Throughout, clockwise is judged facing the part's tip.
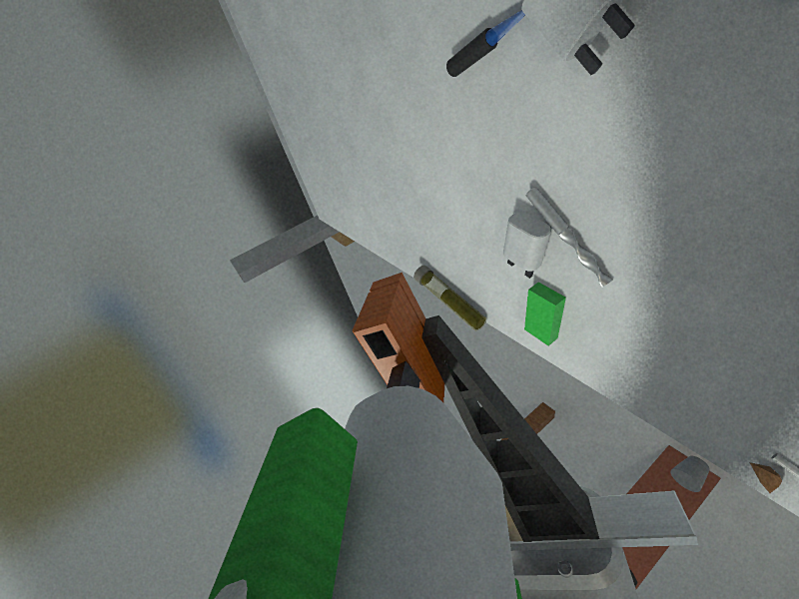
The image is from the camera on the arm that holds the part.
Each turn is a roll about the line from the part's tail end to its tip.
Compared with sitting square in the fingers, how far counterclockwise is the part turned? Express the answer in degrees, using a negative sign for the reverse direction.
0

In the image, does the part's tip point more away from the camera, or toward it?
Away
